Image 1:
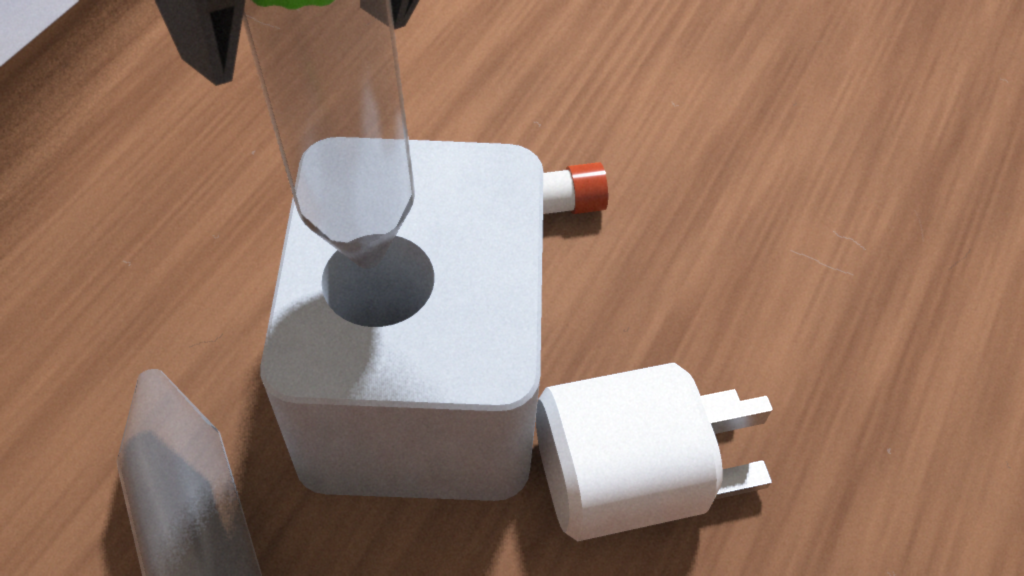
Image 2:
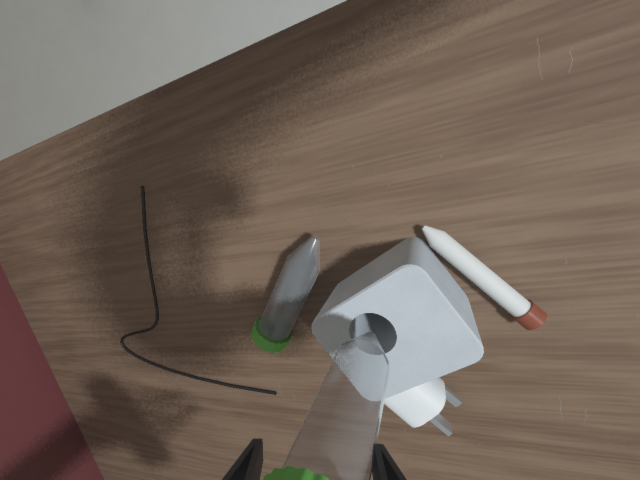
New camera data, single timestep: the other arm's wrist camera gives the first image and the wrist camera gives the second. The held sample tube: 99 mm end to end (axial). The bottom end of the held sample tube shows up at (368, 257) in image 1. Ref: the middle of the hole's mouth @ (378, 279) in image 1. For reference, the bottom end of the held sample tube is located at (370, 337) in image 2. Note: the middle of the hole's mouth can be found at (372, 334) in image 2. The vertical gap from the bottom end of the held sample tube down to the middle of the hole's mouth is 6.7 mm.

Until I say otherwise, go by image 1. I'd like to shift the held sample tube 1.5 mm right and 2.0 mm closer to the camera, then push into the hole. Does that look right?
Yes. It's already straight, so go ahead.
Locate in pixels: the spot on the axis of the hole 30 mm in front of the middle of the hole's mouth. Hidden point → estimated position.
(367, 202)
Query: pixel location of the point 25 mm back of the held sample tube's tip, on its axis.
(354, 190)
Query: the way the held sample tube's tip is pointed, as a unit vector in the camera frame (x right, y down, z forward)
[0.00, 0.57, 0.82]
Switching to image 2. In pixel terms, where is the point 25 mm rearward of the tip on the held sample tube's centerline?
(361, 366)
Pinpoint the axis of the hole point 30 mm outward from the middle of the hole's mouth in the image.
(362, 369)
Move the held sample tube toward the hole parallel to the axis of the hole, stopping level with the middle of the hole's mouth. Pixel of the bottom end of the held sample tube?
(372, 330)
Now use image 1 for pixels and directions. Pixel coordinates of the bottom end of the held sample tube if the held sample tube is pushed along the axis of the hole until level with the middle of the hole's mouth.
(370, 273)
